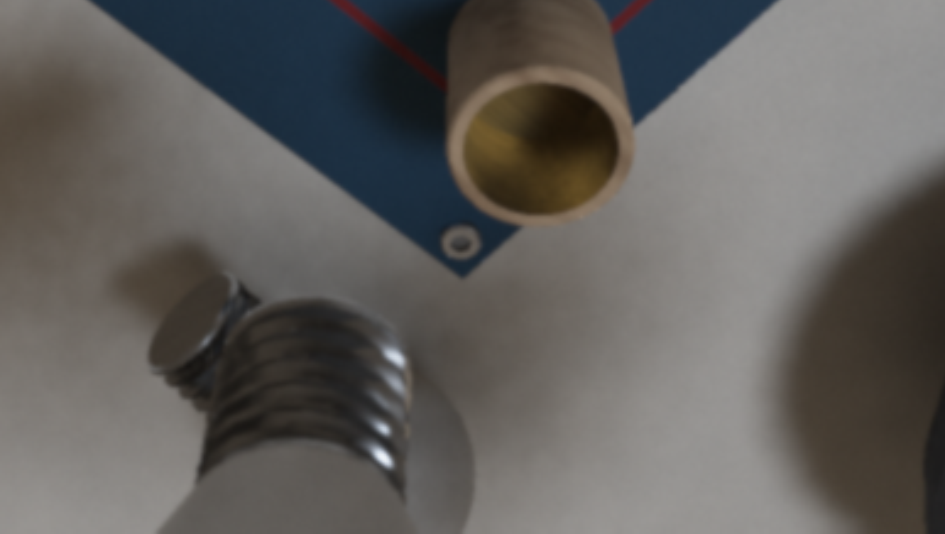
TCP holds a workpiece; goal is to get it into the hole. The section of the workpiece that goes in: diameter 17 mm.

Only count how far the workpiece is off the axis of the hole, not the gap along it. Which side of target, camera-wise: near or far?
Near.
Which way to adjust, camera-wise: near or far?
Far.
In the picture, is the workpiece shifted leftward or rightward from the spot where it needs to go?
It's shifted leftward.
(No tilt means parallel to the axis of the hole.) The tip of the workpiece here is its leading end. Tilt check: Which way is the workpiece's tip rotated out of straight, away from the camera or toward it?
The tip is rotated 4° toward the camera.
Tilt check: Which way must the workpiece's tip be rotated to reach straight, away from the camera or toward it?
The tip must be rotated 4° away from the camera.
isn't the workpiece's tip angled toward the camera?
yes
